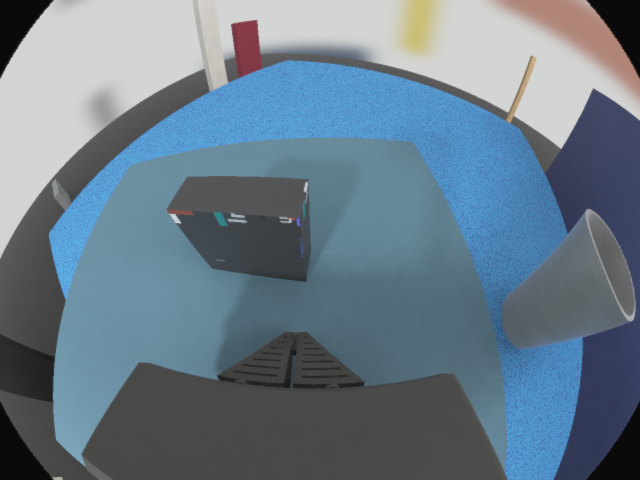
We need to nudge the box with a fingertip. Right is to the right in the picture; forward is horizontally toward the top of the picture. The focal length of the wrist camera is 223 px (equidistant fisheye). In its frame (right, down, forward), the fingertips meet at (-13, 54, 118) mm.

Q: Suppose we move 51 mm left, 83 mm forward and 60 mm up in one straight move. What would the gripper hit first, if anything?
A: The box

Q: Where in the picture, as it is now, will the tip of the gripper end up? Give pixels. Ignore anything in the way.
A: (212, 156)

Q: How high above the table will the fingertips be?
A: 70 mm
